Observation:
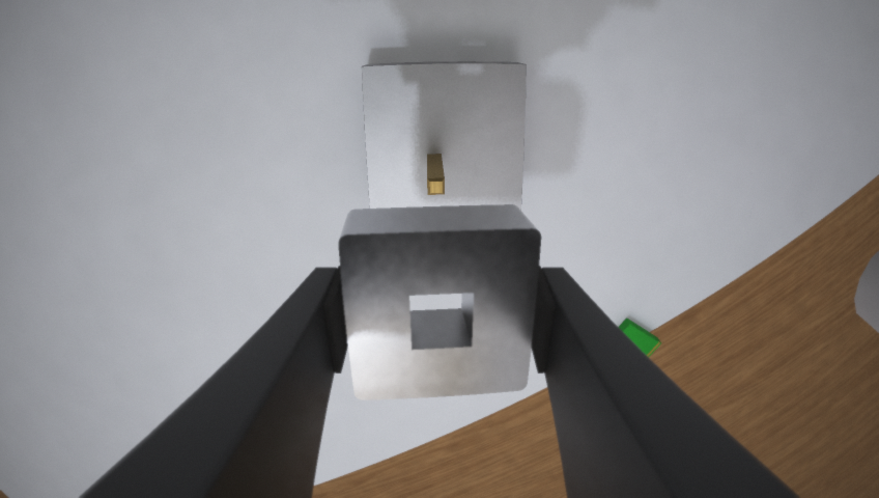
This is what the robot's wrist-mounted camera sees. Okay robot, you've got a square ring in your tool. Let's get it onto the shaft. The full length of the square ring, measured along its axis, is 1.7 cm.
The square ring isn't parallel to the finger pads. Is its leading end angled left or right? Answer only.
Left
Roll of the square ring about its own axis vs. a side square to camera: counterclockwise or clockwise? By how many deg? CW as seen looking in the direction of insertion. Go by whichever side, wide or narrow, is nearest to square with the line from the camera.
Clockwise, 9°
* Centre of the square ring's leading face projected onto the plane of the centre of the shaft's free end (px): (431, 187)
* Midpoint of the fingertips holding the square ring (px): (439, 297)
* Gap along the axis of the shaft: 74.2 mm
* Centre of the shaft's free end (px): (436, 187)
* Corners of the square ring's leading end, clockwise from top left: (346, 209), (520, 203), (510, 349), (359, 357)
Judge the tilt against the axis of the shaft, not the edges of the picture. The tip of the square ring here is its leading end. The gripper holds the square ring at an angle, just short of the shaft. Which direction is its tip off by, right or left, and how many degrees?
Left, 4 degrees
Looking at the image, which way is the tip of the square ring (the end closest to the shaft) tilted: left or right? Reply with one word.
left
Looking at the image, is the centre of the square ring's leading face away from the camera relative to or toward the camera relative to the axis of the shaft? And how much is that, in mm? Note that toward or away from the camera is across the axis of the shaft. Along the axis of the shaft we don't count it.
Away, 0.1 mm
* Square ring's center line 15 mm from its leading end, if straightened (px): (436, 322)
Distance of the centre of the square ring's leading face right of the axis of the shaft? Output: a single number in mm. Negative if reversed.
-1.7
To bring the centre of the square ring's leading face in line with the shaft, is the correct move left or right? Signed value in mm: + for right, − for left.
+1.7
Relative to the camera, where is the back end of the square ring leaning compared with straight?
Toward the camera
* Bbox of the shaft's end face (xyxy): [429, 181, 442, 193]
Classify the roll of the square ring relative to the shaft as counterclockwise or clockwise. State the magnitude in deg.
Clockwise, 1°
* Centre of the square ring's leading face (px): (435, 285)
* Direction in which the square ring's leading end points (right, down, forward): [-0.09, -0.36, 0.93]
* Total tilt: 5°
